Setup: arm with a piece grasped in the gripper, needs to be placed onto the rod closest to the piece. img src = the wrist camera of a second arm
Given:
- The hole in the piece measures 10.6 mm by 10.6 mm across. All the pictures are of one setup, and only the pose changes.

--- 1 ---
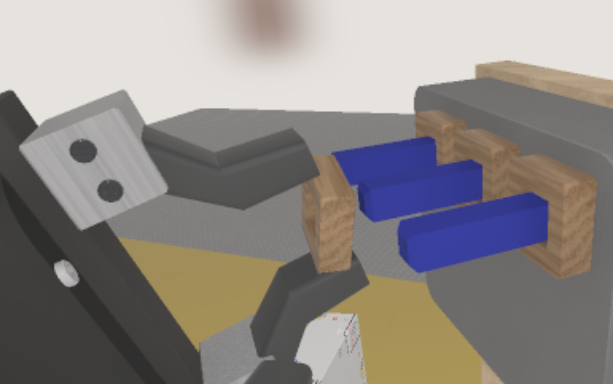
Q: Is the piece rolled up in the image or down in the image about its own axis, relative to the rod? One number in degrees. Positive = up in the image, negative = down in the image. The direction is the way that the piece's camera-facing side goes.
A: -13.1

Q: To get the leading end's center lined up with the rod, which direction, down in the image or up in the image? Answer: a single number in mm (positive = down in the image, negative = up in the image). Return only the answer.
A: -1.2

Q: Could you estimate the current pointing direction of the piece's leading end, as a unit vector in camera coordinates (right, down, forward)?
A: [0.92, -0.10, 0.37]

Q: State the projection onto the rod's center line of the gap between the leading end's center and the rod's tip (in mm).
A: 4.1 mm

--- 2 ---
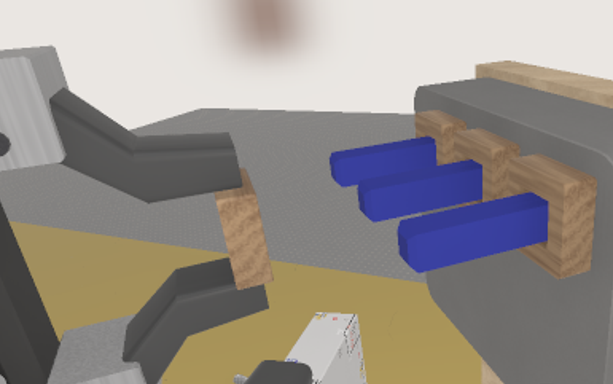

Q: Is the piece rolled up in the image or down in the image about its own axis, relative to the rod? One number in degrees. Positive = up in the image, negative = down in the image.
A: 0.0

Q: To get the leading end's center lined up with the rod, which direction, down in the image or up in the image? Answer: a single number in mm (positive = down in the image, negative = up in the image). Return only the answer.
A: 0.0

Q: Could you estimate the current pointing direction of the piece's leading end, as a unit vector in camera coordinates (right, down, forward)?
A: [0.92, -0.22, 0.32]

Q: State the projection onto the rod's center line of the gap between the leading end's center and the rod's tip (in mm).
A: 23.3 mm

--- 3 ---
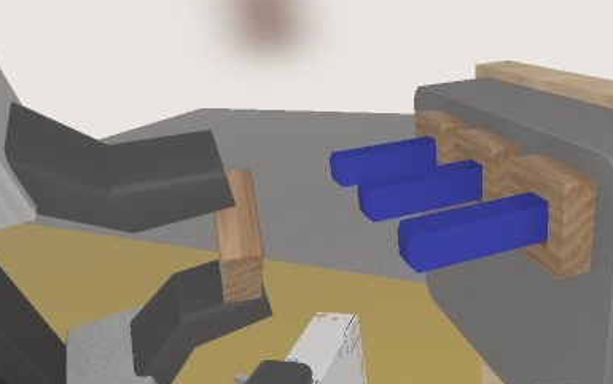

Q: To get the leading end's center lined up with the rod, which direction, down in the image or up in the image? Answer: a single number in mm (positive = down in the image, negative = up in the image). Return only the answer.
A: -2.5

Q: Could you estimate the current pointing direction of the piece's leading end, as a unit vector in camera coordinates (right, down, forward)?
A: [0.92, -0.10, 0.37]

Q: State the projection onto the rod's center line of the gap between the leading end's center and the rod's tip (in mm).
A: 24.8 mm

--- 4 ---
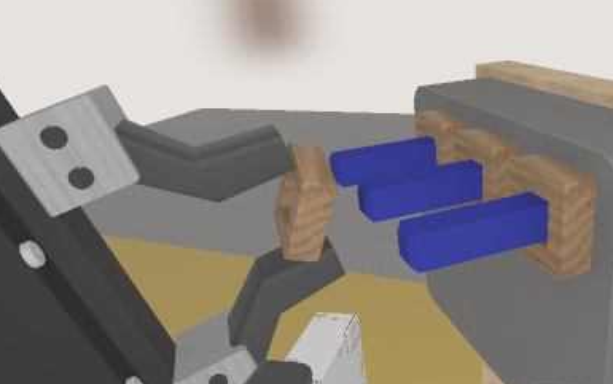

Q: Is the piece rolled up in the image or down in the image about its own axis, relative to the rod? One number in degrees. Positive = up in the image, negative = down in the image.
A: -12.0

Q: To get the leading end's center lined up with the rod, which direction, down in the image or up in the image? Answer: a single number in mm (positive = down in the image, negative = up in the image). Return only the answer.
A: 1.7

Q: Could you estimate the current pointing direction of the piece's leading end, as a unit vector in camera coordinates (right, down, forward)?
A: [0.89, 0.08, 0.45]

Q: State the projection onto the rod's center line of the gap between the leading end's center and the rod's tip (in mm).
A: 8.8 mm
